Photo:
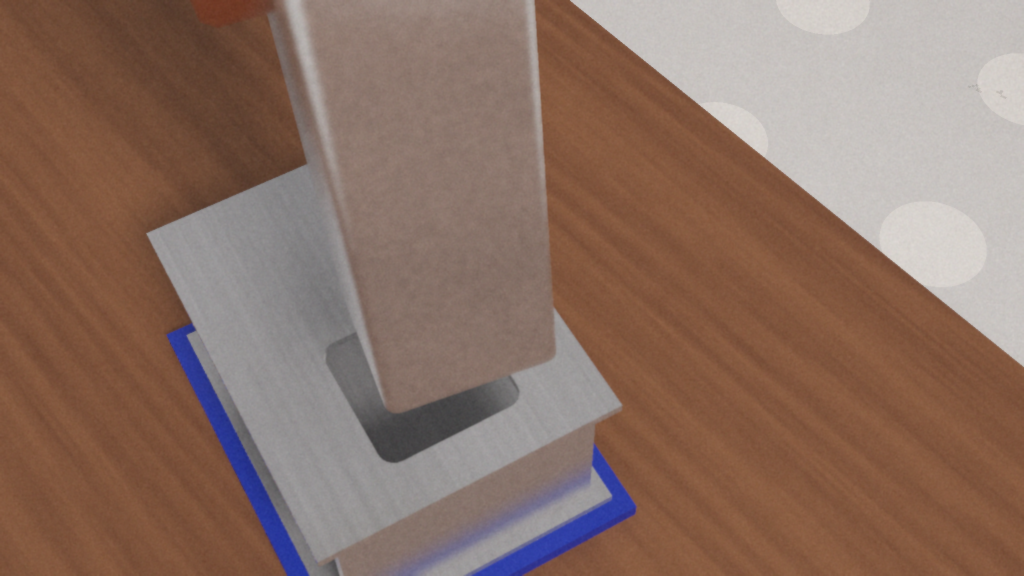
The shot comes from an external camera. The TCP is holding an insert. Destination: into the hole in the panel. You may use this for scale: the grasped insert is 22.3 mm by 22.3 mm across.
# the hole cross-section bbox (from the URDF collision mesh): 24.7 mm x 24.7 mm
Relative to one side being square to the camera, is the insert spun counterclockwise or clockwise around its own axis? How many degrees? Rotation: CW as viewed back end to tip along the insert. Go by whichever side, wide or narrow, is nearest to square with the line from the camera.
Counterclockwise, 11 deg
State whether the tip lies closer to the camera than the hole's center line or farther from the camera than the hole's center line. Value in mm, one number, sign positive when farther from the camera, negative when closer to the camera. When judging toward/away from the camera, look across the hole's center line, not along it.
-18.0
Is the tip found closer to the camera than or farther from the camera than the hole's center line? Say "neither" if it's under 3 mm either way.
Closer
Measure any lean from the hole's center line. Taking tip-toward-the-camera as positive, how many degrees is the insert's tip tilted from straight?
3 degrees
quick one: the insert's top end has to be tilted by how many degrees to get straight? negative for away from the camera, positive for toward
+3°
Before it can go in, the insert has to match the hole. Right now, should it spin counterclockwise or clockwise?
counterclockwise
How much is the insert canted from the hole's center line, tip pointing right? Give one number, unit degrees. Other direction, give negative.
2
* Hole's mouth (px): (420, 373)
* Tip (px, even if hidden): (447, 323)
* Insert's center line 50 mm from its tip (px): (397, 32)
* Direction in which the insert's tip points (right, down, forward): [0.06, 0.60, 0.80]
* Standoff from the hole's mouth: 42.3 mm
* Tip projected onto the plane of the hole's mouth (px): (460, 471)
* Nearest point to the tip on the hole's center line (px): (400, 216)
